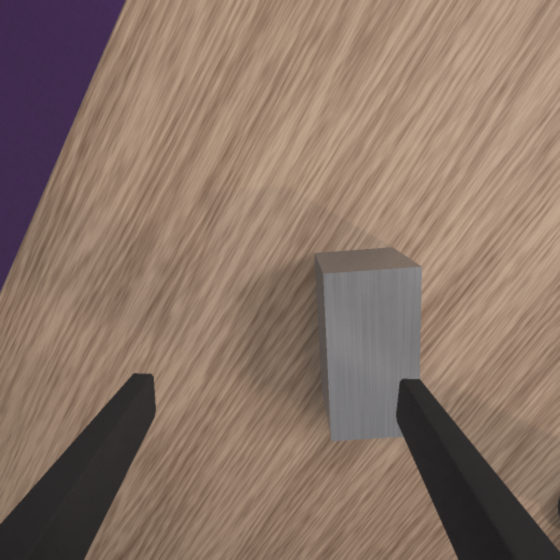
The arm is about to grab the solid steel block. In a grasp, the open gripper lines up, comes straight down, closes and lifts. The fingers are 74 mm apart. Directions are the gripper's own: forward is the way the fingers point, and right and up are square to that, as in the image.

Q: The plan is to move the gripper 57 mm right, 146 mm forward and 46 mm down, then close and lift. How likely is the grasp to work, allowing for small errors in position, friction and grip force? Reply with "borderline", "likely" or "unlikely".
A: borderline

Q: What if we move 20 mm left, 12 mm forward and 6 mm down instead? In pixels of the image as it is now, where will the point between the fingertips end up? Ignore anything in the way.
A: (218, 391)

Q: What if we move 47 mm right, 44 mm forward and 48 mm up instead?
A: (403, 224)

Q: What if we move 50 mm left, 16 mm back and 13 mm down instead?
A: (94, 465)

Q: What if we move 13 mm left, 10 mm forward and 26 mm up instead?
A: (237, 303)
